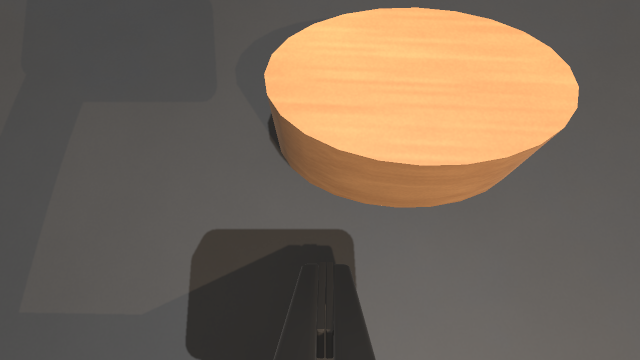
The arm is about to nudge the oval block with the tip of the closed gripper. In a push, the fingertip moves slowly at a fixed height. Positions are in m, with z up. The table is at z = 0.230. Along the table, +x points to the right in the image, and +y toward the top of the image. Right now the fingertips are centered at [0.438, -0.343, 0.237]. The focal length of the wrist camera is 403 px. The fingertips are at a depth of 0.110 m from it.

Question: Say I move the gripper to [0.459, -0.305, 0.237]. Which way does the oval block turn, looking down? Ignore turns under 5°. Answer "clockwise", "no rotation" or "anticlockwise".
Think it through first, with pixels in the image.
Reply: The push goes from [325, 274] to [392, 146].
In the image, it goes mostly up.
The center of mass is at [406, 114]. Projected to the push's height, it's at [400, 130].
The push's line passes through the center of mass.
Pushing up, through the center of mass, slides it with almost no turn.
Answer: no rotation

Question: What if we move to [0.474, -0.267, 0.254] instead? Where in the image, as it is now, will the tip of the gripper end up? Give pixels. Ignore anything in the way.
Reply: [446, 4]
